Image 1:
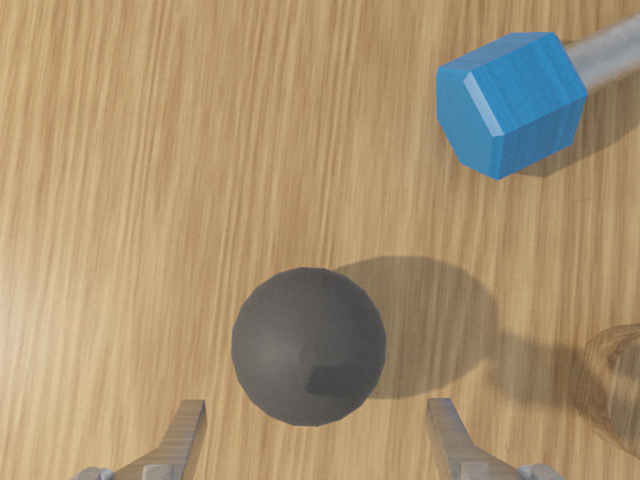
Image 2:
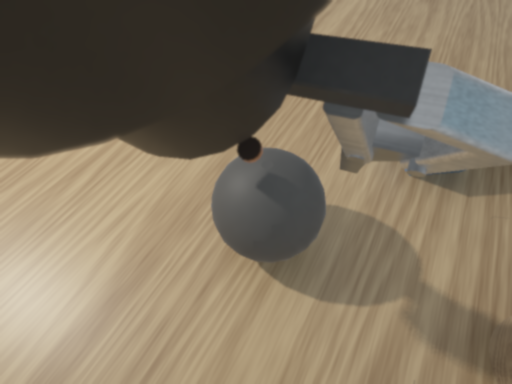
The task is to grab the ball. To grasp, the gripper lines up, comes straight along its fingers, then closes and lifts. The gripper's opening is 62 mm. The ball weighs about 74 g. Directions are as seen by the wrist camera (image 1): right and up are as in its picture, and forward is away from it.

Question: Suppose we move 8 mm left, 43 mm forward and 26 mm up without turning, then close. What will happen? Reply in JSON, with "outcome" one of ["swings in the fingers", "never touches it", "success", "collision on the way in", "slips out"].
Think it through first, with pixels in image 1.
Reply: Open fingertips: (210, 300) and (378, 299)
Their height above the table: 48 mm
Way in: clear.
The fingers overlap it by 18 mm from their tips.
They meet a corner or a slope.
That's too steep for friction to hold.
Answer: {"outcome": "slips out"}

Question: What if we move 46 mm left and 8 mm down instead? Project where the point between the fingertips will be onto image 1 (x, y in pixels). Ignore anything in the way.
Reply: (151, 439)

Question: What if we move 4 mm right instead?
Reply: (330, 411)

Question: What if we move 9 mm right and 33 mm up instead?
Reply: (348, 295)

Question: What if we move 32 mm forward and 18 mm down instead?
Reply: (317, 430)

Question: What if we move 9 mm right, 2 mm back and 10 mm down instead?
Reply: (347, 449)

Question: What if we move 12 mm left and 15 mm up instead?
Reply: (272, 359)
